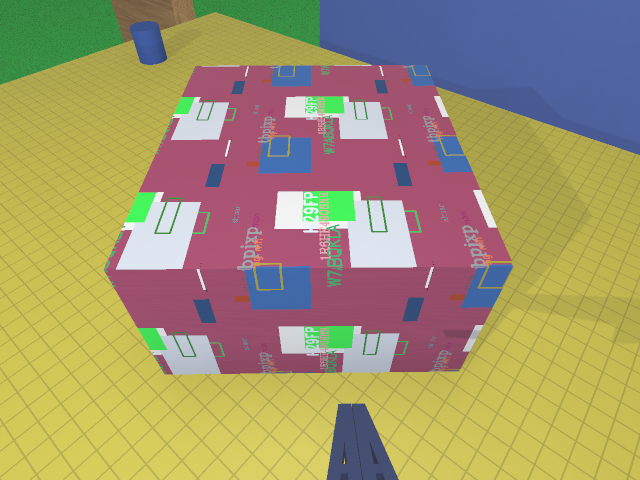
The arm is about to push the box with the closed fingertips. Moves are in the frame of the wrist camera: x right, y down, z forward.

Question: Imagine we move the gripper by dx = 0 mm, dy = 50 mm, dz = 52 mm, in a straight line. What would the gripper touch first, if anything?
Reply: Nothing
